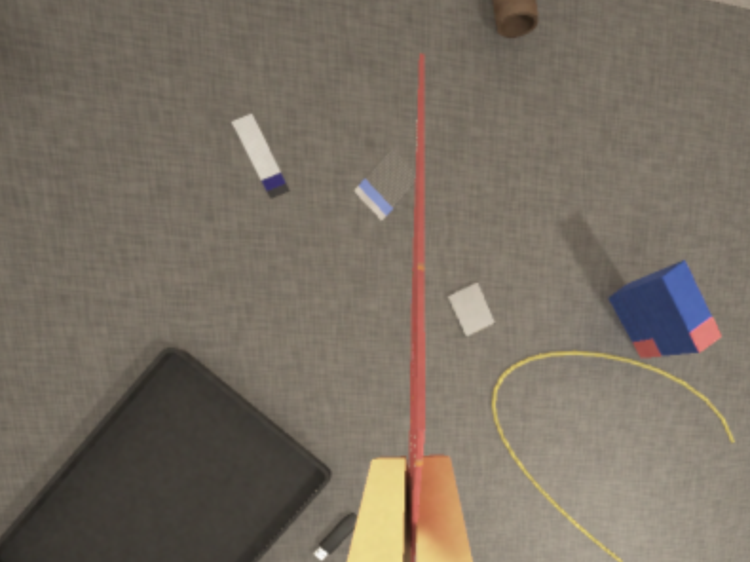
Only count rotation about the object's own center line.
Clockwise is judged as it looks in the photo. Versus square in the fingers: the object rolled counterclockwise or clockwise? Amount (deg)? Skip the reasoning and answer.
8° clockwise
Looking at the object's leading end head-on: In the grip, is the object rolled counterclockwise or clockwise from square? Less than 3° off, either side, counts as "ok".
counterclockwise
